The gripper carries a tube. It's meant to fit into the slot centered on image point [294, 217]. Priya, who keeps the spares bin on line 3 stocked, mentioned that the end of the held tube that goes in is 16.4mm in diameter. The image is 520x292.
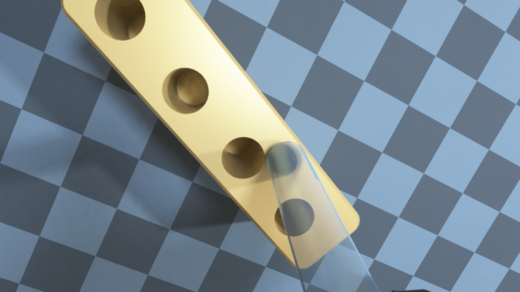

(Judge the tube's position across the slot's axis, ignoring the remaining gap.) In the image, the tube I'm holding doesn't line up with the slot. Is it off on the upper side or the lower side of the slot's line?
upper
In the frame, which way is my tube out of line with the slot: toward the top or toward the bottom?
top
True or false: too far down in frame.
False
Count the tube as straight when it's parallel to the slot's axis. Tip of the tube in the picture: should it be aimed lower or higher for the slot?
lower
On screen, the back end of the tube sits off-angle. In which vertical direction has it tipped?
Down
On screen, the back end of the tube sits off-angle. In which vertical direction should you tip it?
Up
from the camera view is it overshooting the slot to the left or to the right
to the left
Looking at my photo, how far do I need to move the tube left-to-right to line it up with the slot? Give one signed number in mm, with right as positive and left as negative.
+4.6 mm
